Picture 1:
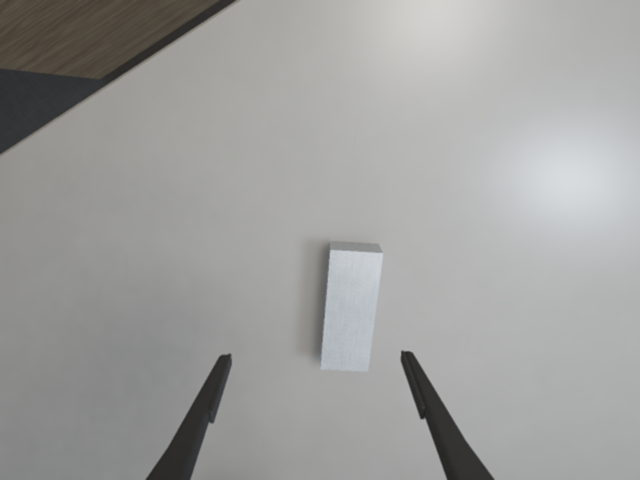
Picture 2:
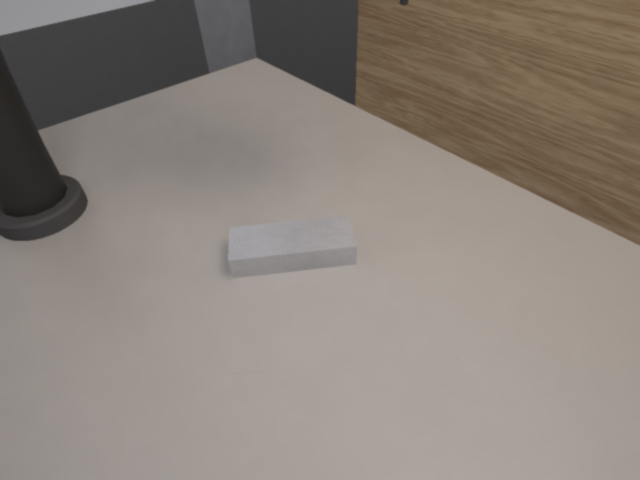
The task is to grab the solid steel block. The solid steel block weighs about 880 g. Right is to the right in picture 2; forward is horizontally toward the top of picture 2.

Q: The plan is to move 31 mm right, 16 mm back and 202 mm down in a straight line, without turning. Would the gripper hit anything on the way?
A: No.
